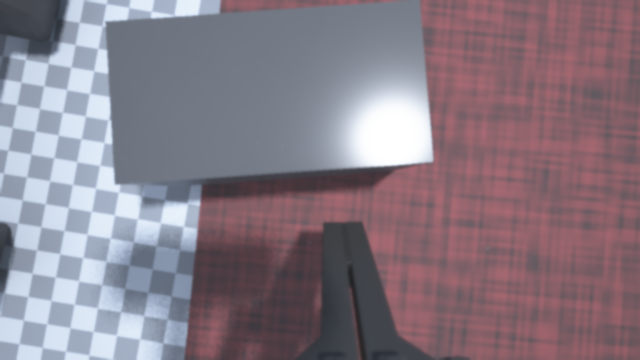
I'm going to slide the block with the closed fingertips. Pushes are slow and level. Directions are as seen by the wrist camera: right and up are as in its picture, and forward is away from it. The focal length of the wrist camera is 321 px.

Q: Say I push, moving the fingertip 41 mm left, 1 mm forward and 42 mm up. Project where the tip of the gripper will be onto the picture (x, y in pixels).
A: (243, 130)

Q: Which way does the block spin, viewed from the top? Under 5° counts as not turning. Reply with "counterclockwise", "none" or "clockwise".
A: clockwise
